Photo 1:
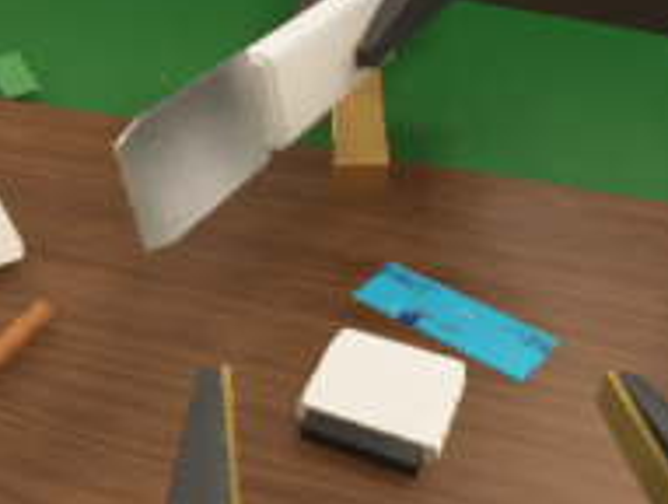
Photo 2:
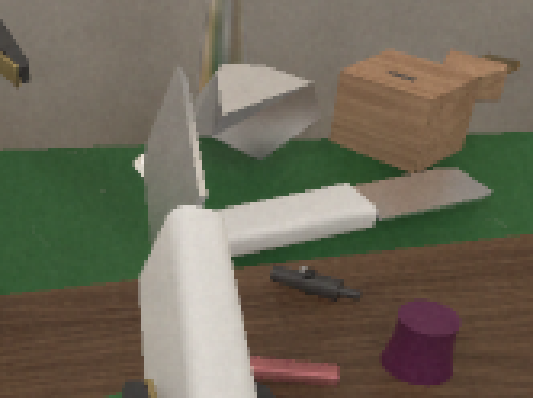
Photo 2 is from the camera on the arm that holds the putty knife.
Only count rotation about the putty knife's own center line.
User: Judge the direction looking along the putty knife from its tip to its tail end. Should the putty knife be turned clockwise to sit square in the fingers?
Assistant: yes
